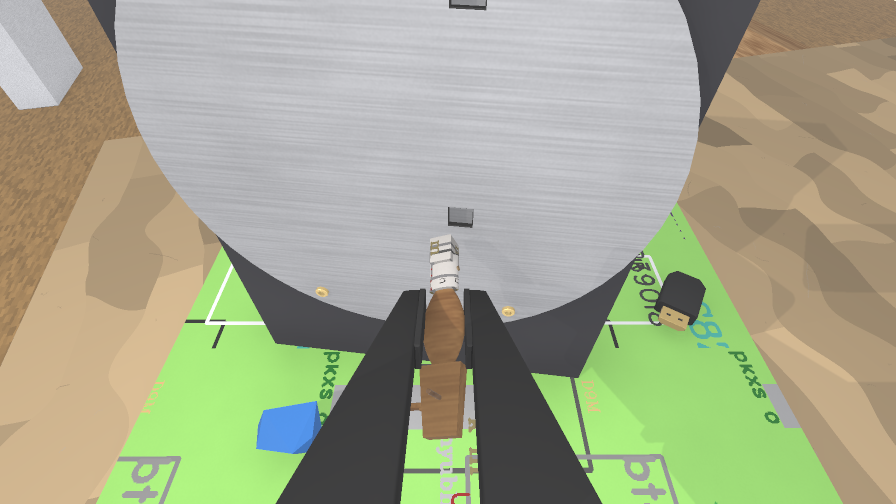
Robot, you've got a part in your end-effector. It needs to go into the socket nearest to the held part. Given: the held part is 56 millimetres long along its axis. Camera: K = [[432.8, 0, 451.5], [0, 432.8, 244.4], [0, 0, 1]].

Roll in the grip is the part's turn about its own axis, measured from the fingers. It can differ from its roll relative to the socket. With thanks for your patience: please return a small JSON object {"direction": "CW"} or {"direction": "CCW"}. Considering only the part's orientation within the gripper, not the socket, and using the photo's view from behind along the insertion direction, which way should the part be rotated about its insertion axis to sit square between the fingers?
{"direction": "CW"}
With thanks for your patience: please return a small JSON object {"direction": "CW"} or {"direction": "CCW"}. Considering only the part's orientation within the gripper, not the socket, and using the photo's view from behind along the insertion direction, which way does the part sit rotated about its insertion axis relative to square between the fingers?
{"direction": "CCW"}
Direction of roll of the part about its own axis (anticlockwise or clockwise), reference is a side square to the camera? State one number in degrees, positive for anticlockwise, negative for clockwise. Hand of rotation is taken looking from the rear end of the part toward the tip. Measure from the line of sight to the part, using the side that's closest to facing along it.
22.6
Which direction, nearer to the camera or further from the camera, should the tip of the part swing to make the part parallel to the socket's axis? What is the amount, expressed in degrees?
Further, 9.9°
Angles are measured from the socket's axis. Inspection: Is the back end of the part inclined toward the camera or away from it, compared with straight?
The back end is inclined 9.9° away from the camera.
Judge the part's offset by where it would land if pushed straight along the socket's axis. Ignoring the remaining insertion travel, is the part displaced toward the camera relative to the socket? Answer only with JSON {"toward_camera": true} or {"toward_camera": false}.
{"toward_camera": false}
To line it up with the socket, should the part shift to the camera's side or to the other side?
the camera's side
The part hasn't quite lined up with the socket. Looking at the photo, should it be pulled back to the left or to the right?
It should be pulled back to the right.
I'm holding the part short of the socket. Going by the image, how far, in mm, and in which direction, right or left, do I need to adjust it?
3.7 mm, right
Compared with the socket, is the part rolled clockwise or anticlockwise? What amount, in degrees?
Anticlockwise, 21.5°
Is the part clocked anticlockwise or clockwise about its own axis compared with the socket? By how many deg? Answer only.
Anticlockwise, 21.5°
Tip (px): (444, 241)
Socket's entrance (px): (460, 217)
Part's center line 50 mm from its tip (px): (442, 411)
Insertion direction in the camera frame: [0.12, -0.72, 0.68]
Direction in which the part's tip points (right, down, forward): [0.00, -0.84, 0.54]
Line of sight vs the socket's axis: 43.2°
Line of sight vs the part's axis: 56.8°
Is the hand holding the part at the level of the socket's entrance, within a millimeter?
No
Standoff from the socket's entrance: 8.7 mm
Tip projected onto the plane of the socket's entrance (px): (448, 222)
